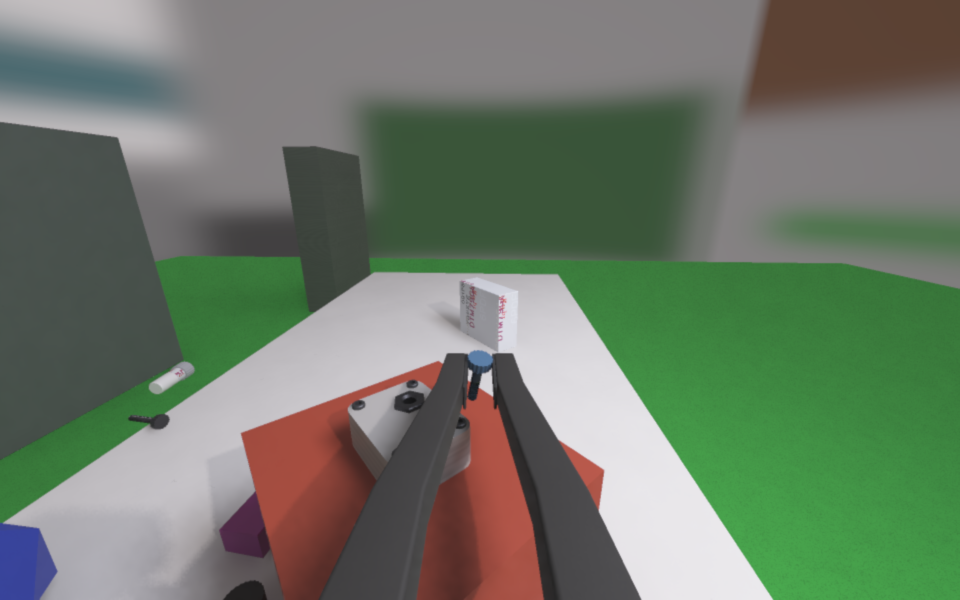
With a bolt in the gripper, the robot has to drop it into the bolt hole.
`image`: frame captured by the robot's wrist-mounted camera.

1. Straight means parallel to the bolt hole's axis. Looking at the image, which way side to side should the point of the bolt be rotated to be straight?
Right
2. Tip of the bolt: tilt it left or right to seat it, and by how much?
Right by 8°
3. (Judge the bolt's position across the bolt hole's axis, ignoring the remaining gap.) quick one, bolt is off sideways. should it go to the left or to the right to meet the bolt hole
to the left
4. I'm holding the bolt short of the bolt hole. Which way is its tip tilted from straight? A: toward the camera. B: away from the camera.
B
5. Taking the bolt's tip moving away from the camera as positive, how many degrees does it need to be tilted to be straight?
-13°
